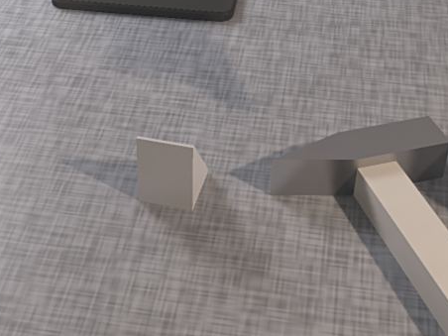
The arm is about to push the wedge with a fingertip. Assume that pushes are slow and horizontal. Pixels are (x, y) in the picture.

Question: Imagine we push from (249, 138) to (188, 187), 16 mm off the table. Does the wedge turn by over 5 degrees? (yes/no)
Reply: yes
